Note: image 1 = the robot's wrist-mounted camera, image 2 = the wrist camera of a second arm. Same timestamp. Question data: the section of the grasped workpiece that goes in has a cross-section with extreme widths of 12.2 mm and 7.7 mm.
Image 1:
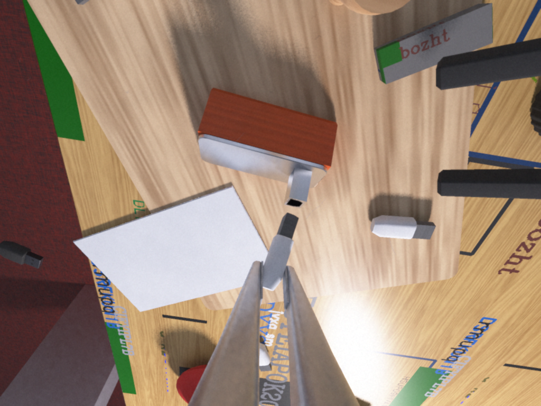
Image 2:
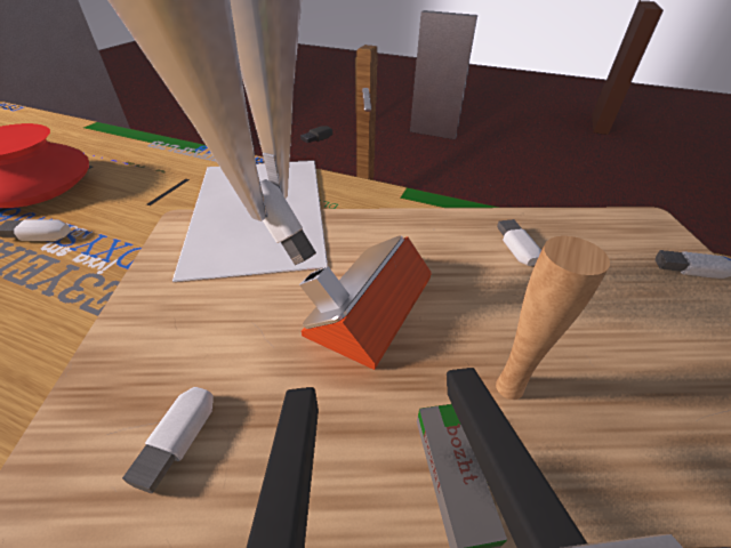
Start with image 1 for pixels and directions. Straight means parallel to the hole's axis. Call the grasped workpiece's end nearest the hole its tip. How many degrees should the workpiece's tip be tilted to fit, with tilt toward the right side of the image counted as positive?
-7°

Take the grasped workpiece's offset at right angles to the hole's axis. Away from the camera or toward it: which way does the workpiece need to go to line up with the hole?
away

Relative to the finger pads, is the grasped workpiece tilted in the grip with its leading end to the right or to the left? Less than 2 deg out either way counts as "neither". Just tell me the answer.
right

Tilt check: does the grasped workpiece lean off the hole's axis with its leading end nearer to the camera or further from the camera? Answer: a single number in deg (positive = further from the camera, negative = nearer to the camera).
1
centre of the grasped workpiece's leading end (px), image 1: (290, 217)
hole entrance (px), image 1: (294, 203)
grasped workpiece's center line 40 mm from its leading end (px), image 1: (268, 284)
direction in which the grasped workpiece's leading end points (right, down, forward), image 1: [0.33, -0.89, 0.30]
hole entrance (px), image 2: (313, 275)
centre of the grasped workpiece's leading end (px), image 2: (304, 259)
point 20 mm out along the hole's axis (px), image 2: (289, 244)
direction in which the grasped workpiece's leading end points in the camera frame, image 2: [0.49, 0.84, 0.21]
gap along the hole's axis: 9.1 mm
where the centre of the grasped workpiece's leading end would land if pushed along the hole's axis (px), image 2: (315, 274)
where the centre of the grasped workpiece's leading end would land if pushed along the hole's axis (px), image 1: (293, 202)

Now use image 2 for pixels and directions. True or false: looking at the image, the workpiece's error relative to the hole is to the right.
True
